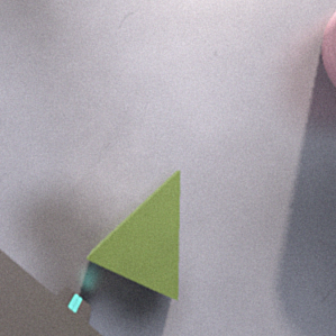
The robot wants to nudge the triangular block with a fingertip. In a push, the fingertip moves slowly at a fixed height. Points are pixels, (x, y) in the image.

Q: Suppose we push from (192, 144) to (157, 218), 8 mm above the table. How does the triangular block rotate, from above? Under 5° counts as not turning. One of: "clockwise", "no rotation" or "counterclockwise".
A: no rotation
